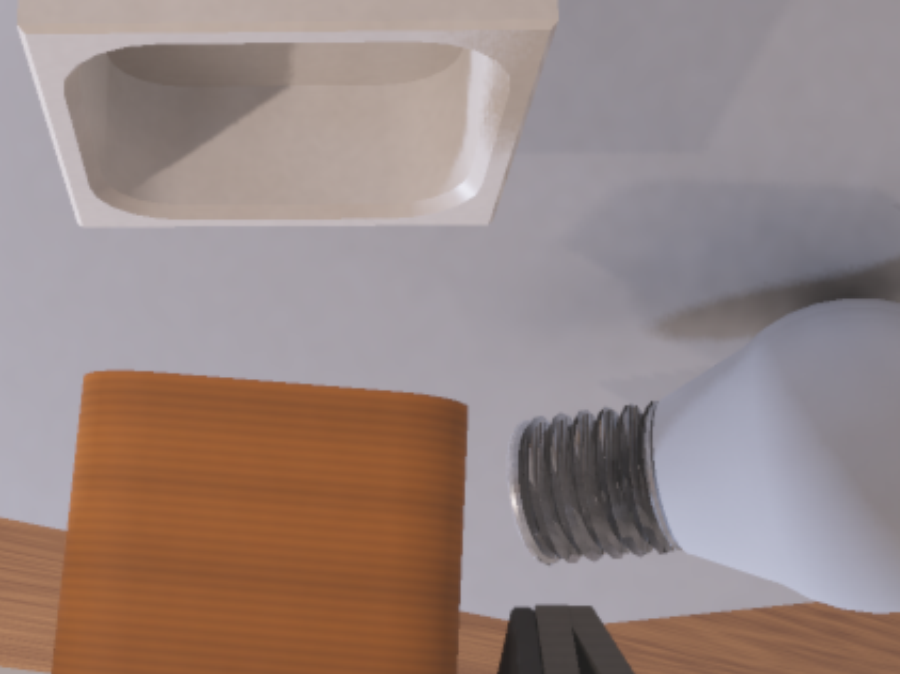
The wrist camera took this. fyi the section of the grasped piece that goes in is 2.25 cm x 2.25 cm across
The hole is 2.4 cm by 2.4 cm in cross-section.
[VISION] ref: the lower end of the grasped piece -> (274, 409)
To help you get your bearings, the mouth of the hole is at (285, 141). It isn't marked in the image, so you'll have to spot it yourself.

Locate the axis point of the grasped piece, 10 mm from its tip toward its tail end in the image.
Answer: (261, 574)
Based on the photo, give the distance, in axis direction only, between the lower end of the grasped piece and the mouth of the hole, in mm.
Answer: 14.6 mm
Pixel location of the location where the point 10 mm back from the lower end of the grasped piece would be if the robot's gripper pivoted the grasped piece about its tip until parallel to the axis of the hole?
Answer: (275, 572)
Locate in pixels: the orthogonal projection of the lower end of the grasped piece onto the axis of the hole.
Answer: (287, 371)
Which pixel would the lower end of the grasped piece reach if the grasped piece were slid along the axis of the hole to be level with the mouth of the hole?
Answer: (272, 193)
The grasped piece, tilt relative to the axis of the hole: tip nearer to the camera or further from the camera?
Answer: Nearer
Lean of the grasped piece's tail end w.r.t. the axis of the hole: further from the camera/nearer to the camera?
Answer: Further
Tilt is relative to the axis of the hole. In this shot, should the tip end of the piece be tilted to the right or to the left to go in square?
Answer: It should be tilted to the left.
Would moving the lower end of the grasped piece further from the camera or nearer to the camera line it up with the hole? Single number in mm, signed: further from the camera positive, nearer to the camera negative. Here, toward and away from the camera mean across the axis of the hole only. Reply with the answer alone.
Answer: -8.1
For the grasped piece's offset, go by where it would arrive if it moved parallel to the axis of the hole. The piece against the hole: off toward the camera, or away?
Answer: away
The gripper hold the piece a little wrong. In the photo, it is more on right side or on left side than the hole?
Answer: Left side
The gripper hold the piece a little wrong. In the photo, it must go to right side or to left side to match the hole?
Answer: Right side
